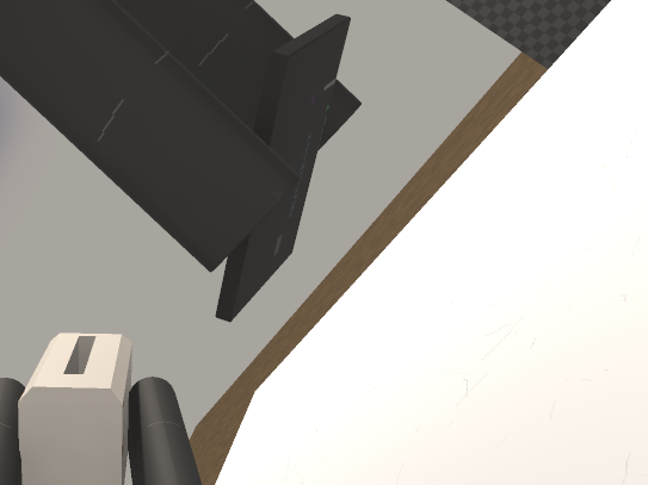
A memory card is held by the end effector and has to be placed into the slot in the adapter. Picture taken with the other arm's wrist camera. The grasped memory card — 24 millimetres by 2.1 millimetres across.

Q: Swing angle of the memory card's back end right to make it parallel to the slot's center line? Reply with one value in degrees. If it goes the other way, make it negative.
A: -7
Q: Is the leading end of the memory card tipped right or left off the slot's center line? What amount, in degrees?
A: 7 deg left
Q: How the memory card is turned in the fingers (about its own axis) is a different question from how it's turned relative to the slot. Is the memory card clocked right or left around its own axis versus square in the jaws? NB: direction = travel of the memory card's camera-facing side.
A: Left
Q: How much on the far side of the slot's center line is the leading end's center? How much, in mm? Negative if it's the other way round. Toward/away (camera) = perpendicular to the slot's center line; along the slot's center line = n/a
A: -10
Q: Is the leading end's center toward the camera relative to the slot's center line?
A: Yes
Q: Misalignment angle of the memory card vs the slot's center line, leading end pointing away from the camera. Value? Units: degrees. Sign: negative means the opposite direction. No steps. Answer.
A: 19
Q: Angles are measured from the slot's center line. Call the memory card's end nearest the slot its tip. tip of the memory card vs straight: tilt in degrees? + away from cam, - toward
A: +19°
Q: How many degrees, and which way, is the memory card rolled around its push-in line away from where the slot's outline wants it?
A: 23° clockwise.
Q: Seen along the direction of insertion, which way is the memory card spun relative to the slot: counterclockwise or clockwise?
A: It's spun clockwise.
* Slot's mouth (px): (81, 353)
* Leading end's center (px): (256, 283)
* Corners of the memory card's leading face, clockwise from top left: (278, 249), (291, 254), (230, 323), (214, 318)
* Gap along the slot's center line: 12 mm
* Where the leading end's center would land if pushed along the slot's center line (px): (250, 374)
